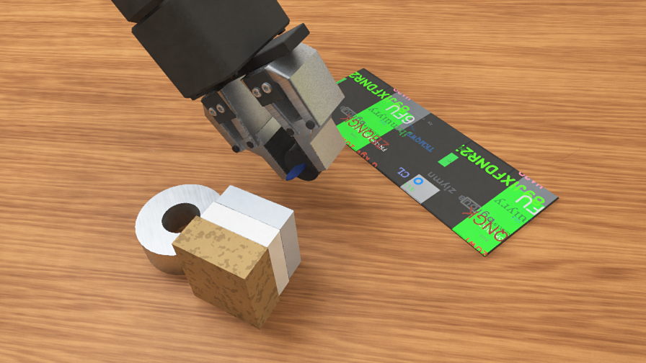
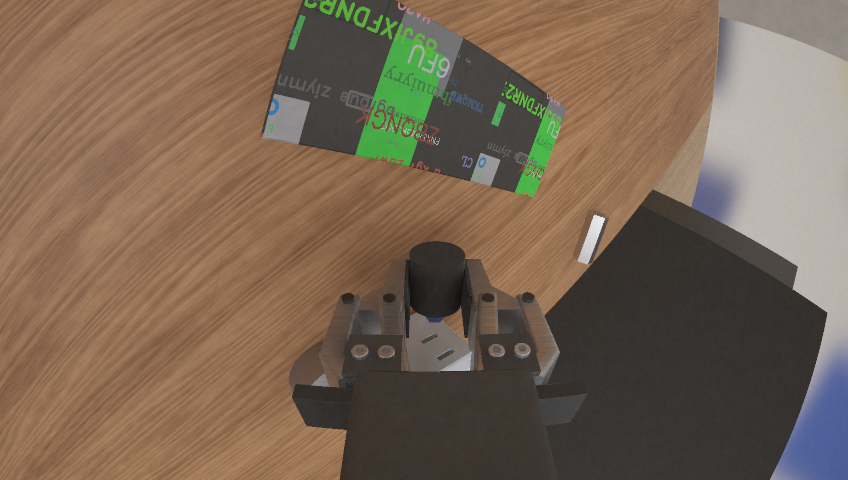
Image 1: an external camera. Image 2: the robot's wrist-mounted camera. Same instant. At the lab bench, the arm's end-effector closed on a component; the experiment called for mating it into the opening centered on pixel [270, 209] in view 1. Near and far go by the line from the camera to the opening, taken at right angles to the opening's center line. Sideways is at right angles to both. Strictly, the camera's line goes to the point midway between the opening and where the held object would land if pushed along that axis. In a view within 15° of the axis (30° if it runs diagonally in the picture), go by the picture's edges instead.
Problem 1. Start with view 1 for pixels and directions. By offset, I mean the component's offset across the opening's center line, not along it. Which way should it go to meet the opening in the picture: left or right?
Right
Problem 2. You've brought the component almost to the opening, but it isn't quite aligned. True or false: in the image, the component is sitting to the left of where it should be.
True
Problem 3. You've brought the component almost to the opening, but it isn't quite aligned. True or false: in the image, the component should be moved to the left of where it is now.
False
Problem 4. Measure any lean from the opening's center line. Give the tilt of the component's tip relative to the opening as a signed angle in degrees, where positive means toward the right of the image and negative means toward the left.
-3°
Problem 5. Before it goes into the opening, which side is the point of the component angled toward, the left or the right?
It's angled toward the left.
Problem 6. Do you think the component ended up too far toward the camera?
No
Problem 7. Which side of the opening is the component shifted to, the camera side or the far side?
The far side, 5.6 mm.
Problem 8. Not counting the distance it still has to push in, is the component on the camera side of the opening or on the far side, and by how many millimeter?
On the far side, 5.6 mm.
